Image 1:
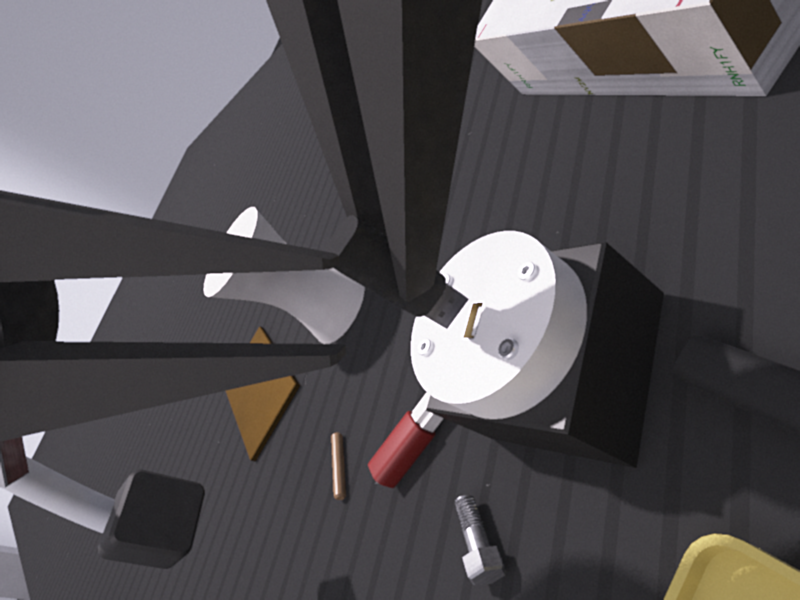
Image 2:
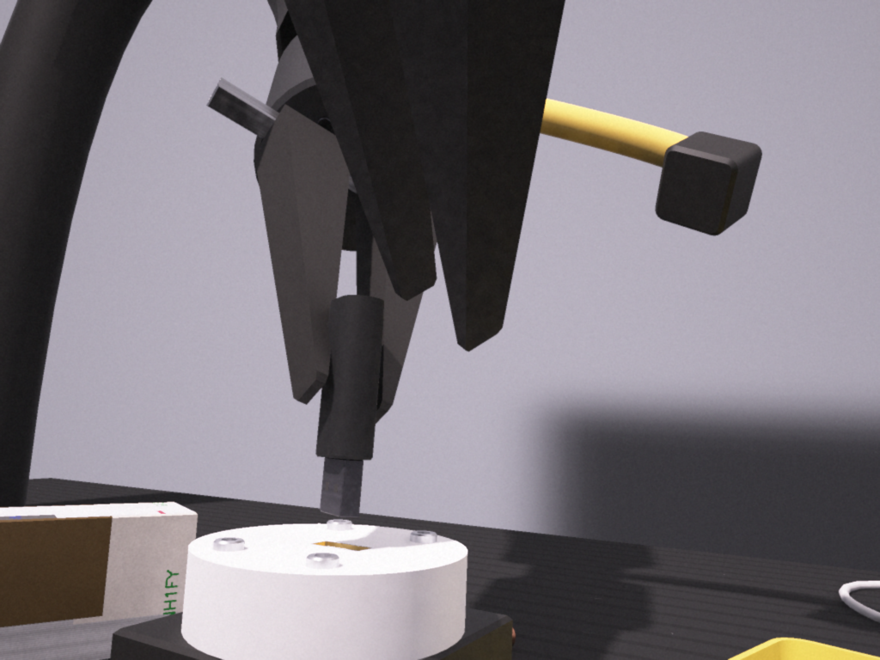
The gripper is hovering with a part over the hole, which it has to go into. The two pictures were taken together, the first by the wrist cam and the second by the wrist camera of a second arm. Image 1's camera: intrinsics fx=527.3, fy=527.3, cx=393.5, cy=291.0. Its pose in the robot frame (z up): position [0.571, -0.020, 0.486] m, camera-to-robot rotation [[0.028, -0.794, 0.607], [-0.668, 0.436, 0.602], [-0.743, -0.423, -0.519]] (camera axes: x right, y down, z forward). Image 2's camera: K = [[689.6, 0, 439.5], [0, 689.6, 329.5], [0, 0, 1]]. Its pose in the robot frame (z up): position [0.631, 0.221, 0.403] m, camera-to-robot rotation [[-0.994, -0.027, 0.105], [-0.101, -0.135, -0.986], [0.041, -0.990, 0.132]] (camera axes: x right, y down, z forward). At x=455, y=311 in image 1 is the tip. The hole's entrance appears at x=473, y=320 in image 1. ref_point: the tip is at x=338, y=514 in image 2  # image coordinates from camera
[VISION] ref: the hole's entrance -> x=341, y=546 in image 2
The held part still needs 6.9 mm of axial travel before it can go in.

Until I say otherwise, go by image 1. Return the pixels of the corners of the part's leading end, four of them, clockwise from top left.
x=462, y=293, x=470, y=299, x=447, y=330, x=440, y=323

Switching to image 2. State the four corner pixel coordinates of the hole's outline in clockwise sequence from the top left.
x=311, y=544, x=326, y=541, x=372, y=548, x=357, y=551

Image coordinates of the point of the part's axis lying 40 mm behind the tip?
x=354, y=333

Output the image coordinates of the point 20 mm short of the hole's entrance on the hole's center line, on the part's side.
x=346, y=453

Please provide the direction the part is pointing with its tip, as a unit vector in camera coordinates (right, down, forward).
[-0.06, 0.98, -0.17]

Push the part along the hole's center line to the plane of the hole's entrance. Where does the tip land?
x=336, y=547

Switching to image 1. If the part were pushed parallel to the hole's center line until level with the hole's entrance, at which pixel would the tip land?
x=469, y=320

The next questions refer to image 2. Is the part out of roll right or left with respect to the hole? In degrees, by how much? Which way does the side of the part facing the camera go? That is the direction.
left, 30°

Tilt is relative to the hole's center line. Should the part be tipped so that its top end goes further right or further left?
left

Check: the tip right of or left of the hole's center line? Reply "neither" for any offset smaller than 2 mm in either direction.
neither

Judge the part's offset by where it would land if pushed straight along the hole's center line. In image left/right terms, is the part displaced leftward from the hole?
Yes

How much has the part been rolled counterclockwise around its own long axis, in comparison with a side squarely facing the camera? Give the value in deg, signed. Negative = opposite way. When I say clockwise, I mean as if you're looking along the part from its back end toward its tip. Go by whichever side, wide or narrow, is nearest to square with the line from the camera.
23

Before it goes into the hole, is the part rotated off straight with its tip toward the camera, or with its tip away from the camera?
It's rotated with its tip toward the camera.

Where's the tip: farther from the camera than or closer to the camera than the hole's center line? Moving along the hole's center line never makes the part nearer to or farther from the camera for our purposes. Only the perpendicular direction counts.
closer

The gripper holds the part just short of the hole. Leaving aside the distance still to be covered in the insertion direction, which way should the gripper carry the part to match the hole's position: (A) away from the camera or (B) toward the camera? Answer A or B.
A
